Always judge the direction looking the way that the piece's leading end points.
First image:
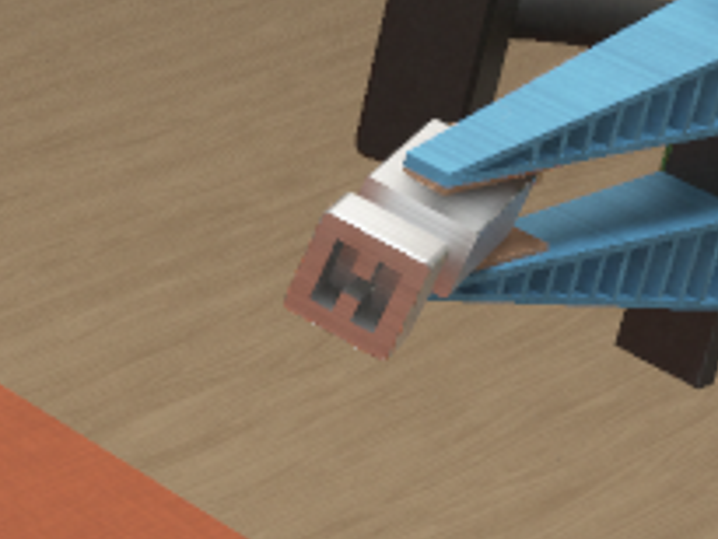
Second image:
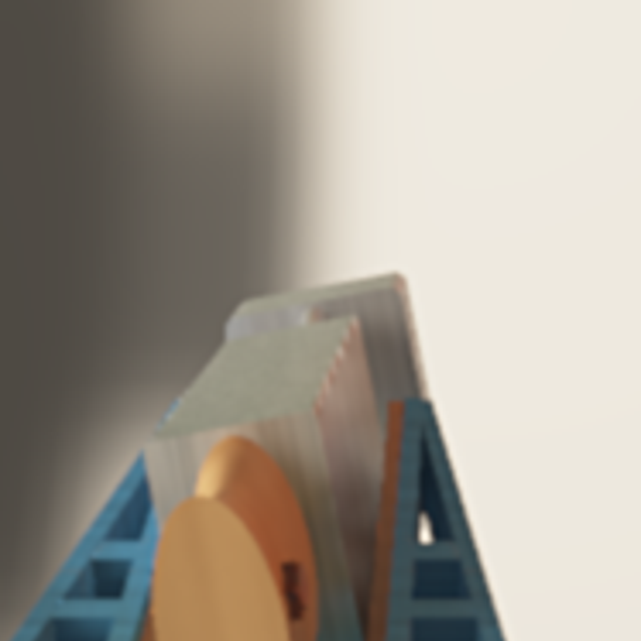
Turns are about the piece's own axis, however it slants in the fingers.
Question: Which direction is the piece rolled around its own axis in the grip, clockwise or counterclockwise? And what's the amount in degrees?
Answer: 11° counterclockwise
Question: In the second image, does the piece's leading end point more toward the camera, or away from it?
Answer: Away
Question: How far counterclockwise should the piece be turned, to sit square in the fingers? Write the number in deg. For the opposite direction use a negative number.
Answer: -11
